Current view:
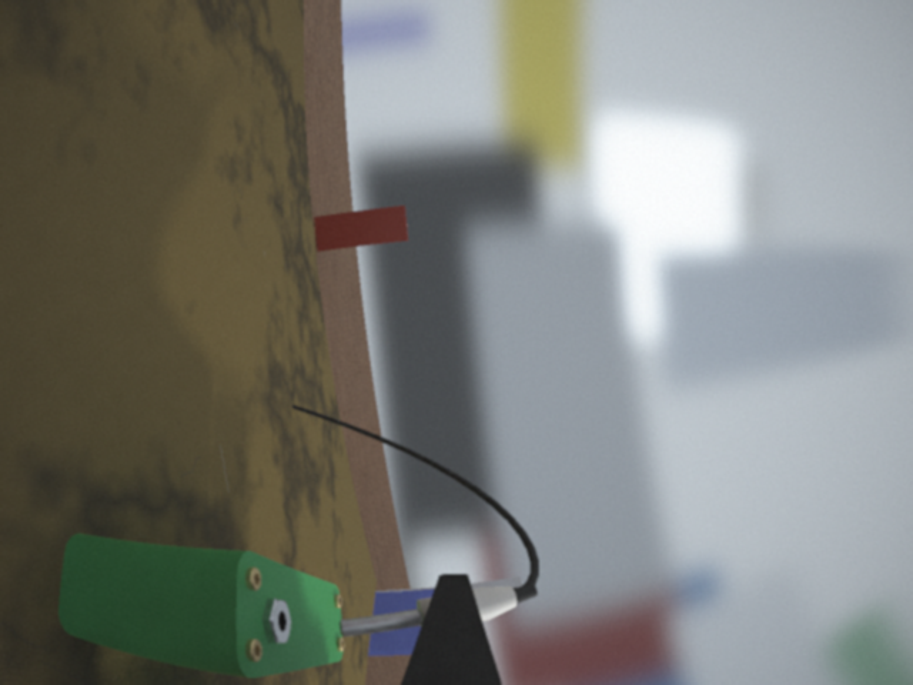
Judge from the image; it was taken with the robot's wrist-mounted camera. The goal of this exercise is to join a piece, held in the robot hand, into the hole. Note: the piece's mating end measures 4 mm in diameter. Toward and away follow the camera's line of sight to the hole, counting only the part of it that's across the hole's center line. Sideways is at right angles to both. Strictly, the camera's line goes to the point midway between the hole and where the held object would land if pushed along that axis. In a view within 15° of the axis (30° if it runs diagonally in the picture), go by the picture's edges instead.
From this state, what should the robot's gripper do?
Swing the piece's back end 7° toward the bottom of the picture and 15° toward the viewer, pivoting on its tip. Move the piece 1 mm toward the top of the picture and 8 mm toward the viewer. Then guide it straight in.
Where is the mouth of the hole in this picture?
(282, 621)
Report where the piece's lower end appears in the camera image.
(339, 628)
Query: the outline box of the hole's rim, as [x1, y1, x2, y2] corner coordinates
[277, 610, 286, 631]
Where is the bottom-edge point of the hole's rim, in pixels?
(282, 631)
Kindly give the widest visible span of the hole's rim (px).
21
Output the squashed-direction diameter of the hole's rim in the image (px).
8
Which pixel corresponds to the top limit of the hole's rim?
(281, 610)
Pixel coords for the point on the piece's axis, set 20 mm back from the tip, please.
(429, 615)
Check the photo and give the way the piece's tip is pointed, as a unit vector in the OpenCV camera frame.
[-0.95, 0.04, -0.32]
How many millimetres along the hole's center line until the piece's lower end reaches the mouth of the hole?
10 mm
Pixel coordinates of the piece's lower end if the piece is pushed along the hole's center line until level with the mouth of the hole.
(296, 627)
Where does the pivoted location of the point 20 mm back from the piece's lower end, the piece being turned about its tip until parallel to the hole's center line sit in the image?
(432, 625)
